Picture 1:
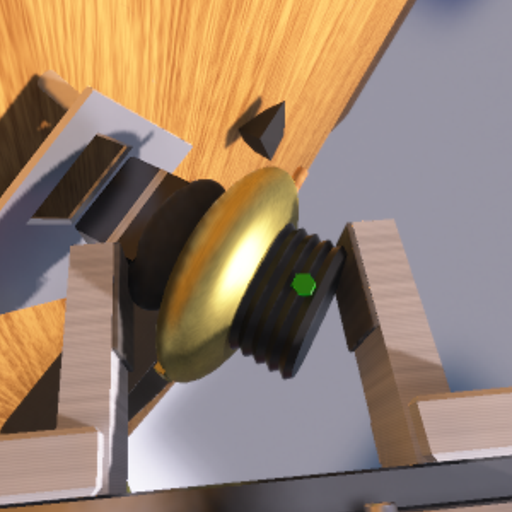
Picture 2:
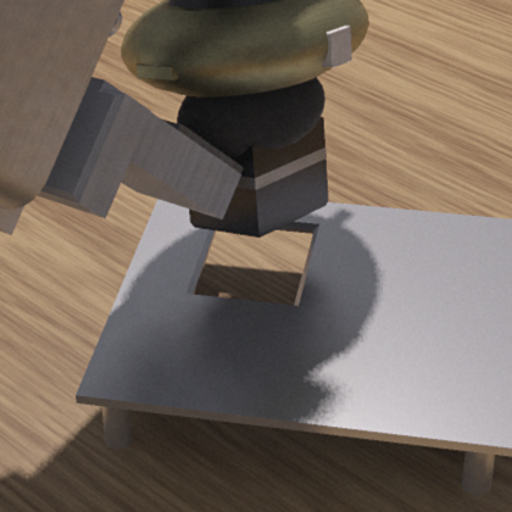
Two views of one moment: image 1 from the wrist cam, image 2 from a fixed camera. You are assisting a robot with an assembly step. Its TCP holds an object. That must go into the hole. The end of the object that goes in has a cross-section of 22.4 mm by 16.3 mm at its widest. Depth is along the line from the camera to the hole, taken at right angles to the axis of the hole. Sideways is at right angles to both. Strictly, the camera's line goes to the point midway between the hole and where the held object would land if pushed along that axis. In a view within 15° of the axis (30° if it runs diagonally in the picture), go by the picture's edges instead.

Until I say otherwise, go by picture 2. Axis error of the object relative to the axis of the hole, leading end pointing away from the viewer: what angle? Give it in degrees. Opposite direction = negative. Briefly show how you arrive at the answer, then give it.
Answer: If it were straight, the object would be seen about 56° from end-on
It's seen about 73° from end-on
Its tail end leans 73 - 56 = 17° away from the viewer, so its leading end points toward the viewer
Answer: -17
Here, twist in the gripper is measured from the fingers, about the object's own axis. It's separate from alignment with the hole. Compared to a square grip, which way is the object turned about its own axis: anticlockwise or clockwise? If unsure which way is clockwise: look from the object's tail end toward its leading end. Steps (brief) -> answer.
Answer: Across its leading end, its midline runs from [228, 211] to [293, 221]
Square in the fingers, that would run from [233, 209] to [288, 223]
So it's rolled about 11° anticlockwise
Answer: anticlockwise
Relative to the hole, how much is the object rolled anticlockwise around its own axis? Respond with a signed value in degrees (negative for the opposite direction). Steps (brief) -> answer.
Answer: Across its leading end, its midline runs from [228, 211] to [293, 221]
Matched to the hole, that would run from [220, 217] to [300, 215]
So it's rolled about 26° clockwise
Answer: -26
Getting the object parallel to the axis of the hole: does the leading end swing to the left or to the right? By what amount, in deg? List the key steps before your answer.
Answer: Leading end at [260, 216]
30 mm back along its center line: [248, 61]
If it were straight, that would be at [260, 77]
The difference has a component of 11.8 px to the left
At about 5.51 px/mm, that's 11.8 / 5.51 = 2.1 mm
Its tail end leans asin(2.1 / 30) = 4° that way, so its leading end points to the right
Answer: 4° left
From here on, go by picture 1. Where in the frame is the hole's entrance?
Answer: [83, 182]
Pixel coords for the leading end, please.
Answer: [112, 206]
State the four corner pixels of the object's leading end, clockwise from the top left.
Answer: [129, 157], [143, 190], [95, 254], [74, 225]
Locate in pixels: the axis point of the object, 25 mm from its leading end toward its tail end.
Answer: [195, 249]
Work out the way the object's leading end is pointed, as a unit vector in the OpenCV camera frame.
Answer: [-0.84, -0.36, 0.40]
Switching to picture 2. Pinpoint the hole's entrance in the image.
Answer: [254, 257]
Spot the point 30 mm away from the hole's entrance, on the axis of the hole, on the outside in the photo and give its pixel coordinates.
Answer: [254, 124]
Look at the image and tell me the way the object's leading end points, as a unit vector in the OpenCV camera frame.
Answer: [0.09, 0.94, 0.34]
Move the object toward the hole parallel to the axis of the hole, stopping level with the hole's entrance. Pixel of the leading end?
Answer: [260, 257]
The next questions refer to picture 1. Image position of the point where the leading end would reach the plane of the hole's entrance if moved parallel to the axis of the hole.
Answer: [86, 182]
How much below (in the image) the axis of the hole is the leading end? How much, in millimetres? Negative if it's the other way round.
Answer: -0.4
